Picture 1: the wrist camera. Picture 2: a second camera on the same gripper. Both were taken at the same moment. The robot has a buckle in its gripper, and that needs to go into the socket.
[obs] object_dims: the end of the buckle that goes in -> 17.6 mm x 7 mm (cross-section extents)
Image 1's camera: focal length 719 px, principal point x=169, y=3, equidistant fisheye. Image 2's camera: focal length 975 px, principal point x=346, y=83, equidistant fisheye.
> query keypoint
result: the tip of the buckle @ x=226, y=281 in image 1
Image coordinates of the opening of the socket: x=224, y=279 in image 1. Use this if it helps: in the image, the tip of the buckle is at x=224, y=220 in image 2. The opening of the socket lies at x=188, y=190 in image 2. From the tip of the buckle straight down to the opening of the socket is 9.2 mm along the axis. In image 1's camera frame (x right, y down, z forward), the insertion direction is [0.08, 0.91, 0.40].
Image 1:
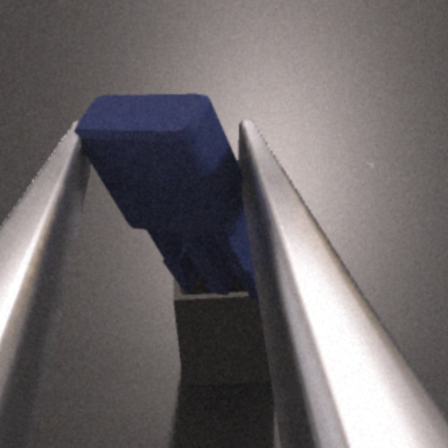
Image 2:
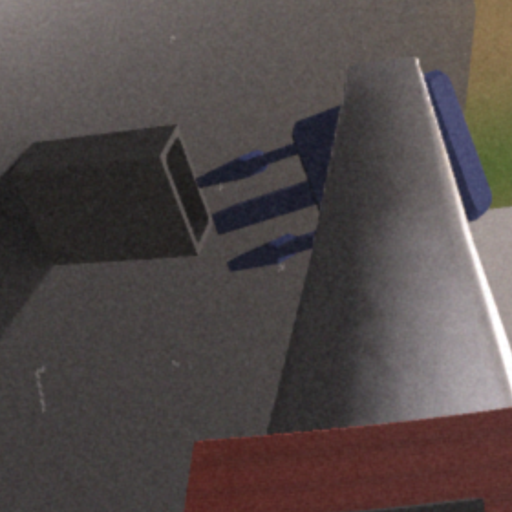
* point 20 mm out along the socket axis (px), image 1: x=221, y=205
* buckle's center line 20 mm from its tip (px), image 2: x=328, y=186
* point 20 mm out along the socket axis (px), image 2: x=299, y=178
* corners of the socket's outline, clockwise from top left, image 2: x=178, y=133, x=209, y=219, x=198, y=246, x=164, y=158
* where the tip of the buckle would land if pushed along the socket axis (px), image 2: x=172, y=224
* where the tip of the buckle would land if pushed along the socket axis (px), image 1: x=228, y=313
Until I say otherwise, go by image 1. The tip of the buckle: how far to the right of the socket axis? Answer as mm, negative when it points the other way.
0.4
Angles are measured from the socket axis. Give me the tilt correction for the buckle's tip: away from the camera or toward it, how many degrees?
Toward the camera, 6°
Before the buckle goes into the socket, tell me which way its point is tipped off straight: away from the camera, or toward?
Away
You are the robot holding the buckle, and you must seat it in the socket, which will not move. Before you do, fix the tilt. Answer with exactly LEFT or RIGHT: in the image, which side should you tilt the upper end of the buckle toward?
RIGHT
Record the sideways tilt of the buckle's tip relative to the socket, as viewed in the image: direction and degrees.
Right, 16°
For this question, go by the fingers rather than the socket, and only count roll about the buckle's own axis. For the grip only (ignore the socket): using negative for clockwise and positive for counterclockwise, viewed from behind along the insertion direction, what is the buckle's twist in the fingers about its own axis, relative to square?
-25°
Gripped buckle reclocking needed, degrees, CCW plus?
+25°
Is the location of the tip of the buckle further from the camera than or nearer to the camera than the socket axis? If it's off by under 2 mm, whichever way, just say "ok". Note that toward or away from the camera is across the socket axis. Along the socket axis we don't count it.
nearer
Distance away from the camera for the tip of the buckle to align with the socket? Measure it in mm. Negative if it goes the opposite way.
9.4
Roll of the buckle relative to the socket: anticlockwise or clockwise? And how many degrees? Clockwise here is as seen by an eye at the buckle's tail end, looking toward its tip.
clockwise, 25 degrees
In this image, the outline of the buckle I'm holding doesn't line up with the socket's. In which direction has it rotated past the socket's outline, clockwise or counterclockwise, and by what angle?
Clockwise, 25°.
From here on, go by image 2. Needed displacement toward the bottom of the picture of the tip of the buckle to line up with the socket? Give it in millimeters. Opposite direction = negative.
-5.5
